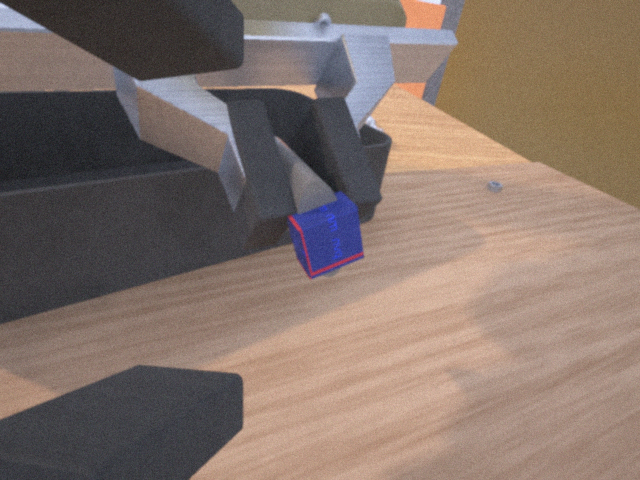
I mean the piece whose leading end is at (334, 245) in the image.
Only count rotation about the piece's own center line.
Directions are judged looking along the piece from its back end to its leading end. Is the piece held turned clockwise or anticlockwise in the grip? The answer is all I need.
clockwise
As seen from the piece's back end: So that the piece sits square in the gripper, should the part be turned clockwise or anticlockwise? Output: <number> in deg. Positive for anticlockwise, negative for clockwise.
+15.0
